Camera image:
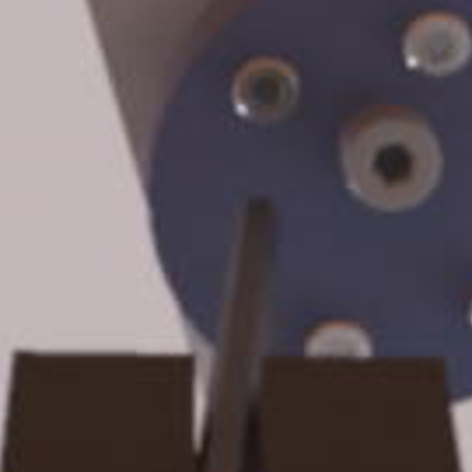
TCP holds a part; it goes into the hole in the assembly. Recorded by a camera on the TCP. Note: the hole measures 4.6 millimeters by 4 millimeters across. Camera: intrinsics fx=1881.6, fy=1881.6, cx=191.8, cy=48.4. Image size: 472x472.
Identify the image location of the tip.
[258, 214]
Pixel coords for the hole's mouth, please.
[393, 164]
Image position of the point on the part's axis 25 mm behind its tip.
[248, 295]
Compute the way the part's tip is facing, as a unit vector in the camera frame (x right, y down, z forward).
[0.07, -0.18, 0.98]
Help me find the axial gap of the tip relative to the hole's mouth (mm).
12
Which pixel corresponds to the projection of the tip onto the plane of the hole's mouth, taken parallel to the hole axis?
[254, 177]
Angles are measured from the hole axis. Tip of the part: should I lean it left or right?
Left.
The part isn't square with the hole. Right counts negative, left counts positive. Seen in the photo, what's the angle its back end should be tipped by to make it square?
-3°
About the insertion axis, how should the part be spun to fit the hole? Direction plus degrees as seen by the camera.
CCW 17°
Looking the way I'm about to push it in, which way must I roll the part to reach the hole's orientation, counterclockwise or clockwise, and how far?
Counterclockwise, 17°.
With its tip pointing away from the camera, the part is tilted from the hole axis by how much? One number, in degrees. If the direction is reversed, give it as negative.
4
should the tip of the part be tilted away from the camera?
no
